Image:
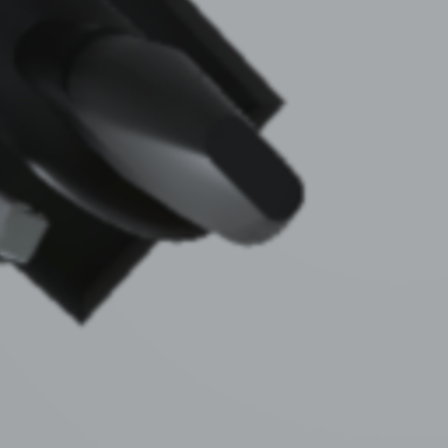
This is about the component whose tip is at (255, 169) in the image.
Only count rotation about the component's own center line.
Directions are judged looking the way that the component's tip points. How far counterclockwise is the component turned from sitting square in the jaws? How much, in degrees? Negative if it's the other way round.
17
